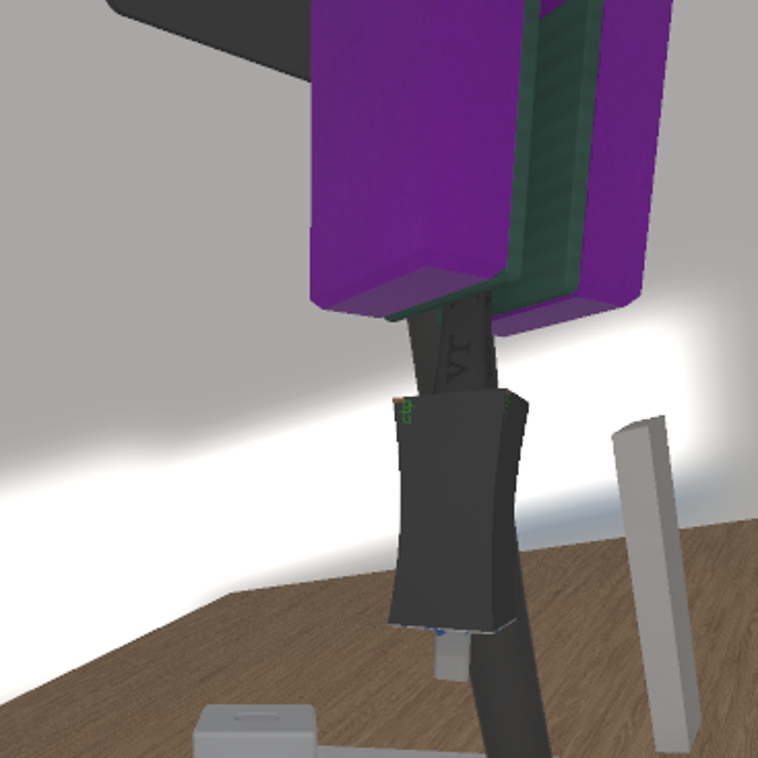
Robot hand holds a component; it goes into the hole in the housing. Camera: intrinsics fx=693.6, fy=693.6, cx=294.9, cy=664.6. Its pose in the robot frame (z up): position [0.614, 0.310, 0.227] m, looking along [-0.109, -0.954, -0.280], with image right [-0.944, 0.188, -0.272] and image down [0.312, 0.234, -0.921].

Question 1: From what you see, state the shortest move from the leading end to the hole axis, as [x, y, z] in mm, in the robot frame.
[25.2, 10.4, 7.3]
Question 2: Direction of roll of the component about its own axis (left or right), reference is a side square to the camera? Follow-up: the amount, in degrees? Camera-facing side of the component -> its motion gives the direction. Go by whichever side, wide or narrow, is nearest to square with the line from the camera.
Unclear from this view: probably between 26° left and 2° right. I'd look again from closer, or from another side.
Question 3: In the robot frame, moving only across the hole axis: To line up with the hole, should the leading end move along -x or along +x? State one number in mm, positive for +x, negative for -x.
25.2
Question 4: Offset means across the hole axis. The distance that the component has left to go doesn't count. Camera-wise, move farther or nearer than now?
Nearer
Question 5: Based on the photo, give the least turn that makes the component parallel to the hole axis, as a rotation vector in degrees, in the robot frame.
[-1, 0, 0]
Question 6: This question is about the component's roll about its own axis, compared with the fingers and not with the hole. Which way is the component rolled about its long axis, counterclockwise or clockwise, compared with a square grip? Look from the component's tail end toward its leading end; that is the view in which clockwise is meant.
Counterclockwise
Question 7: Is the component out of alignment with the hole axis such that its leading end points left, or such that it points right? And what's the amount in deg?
0°
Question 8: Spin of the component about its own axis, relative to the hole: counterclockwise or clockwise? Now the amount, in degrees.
Unclear from this view: somewhere between 40° clockwise and 12° clockwise. I'd look again from closer, or from another side.
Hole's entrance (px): [257, 717]
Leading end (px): [451, 678]
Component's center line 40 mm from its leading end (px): [465, 338]
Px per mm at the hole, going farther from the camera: 3.3
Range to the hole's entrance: 7.4 cm
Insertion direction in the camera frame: [0.00, 0.97, 0.24]
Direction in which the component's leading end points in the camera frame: [0.01, 0.98, 0.22]
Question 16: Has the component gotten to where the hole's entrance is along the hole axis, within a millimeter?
Yes
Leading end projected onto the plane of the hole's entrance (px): [450, 680]
